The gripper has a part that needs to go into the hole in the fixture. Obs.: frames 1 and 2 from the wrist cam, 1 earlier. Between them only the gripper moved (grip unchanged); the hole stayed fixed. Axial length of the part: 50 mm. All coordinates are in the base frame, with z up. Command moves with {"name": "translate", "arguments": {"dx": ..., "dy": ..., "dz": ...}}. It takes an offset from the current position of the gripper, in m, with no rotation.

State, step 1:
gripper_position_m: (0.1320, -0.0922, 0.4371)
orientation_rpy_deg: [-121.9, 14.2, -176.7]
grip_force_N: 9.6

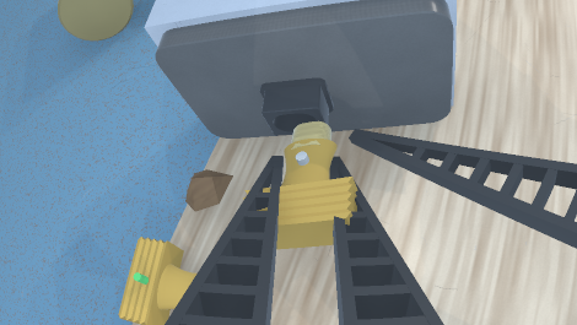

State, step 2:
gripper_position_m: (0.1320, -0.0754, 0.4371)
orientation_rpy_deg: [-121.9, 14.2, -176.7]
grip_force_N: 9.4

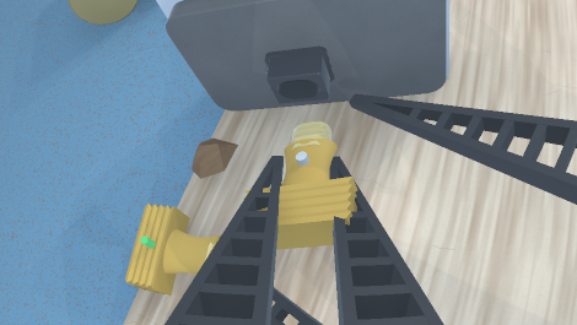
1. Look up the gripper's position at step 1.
(0.1320, -0.0922, 0.4371)
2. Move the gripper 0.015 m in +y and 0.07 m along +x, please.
{"name": "translate", "arguments": {"dx": 0.0700, "dy": 0.0150, "dz": 0.0000}}
